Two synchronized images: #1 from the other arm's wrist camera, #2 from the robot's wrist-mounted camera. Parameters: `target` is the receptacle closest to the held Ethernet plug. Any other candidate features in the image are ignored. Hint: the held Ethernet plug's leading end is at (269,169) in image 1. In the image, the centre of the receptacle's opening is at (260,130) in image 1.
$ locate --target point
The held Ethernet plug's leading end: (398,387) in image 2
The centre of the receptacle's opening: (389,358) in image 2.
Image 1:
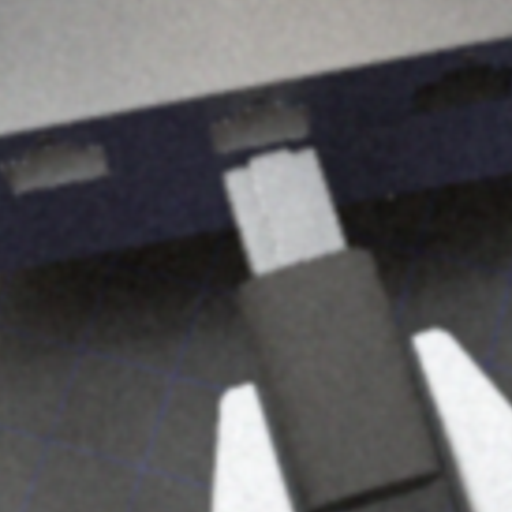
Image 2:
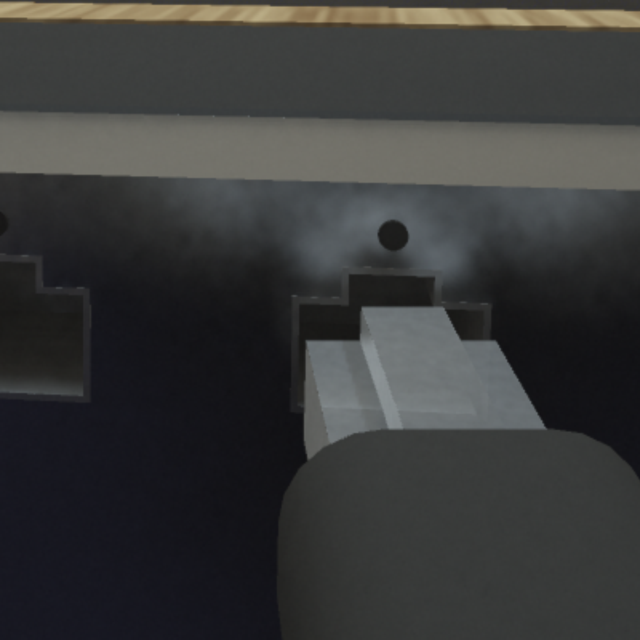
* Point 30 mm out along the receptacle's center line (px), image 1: (307,341)
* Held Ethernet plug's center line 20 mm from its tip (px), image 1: (315,312)
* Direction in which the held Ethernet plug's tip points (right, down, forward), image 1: [-0.28, -0.91, 0.30]
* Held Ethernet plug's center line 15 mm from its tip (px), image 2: (457,550)
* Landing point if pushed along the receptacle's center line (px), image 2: (388,346)
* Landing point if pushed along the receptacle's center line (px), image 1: (260,127)
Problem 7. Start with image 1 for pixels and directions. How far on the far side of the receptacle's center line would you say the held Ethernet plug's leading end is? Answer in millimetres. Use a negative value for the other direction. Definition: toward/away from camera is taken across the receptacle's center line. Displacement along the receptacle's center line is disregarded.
-1
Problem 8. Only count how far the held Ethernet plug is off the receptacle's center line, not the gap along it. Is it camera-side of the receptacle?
Yes.
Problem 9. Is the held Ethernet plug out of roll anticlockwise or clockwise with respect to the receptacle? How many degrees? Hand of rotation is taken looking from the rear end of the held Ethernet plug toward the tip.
0°
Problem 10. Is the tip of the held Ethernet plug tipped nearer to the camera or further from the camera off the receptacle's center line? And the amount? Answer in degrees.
5° nearer
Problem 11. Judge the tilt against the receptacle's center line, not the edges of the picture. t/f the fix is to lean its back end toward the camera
true
